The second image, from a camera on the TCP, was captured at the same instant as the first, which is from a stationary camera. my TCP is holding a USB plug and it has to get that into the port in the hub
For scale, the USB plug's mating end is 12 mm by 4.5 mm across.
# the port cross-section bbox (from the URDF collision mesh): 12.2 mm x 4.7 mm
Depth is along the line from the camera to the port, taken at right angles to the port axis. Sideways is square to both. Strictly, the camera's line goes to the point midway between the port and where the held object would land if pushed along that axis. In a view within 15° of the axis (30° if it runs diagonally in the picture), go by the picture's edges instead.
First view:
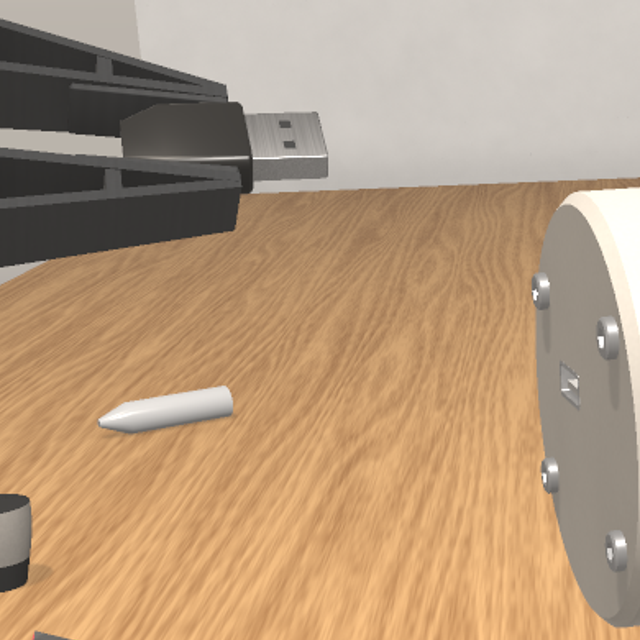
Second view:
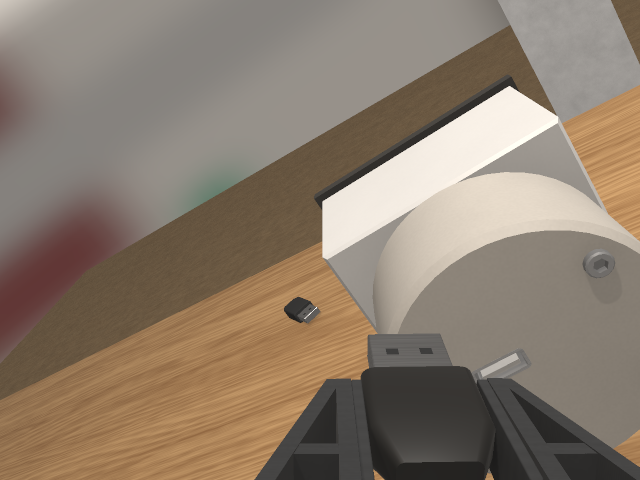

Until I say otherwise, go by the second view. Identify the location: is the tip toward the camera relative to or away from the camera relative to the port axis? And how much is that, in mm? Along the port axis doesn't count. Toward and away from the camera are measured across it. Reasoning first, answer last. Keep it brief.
The second view: tip at [403, 345], port at [501, 369]
The first view: tip at [322, 144], port at [569, 385]
Let g be the gap along the axis, d the offset away from the second view's camera, and s the offset to the right in the second view
s ≈ -16.2 mm
In the second view it looks -9.1 mm out along the axis: 0.61 g + 0.79 d + 0.07 s = -9.1
In the first view it looks 35.9 mm out along the axis: 0.98 g + 0.09 d - 0.2 s = 35.9
Solving: g = 36.9 mm, d = -38.6 mm
So: 38.6 mm toward

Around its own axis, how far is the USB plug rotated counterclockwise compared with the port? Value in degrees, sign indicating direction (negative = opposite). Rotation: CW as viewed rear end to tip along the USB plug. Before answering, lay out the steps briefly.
Across its tip, its midline runs from [367, 345] to [439, 344]
Matched to the port, that would run from [372, 362] to [434, 327]
So it's rolled about 33° clockwise
So: -33
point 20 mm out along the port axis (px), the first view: [453, 396]
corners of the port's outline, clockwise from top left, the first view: [560, 364], [577, 378], [578, 406], [562, 391]
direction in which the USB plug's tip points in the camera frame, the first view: [0.95, -0.09, 0.29]
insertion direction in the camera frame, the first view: [0.96, -0.11, 0.25]
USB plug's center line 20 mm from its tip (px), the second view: [424, 420]
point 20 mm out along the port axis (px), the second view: [525, 425]
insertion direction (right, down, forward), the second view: [0.01, -0.39, 0.92]
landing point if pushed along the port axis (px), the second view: [383, 251]
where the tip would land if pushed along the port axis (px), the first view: [547, 131]

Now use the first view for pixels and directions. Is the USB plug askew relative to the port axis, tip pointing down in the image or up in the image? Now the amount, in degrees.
1° down
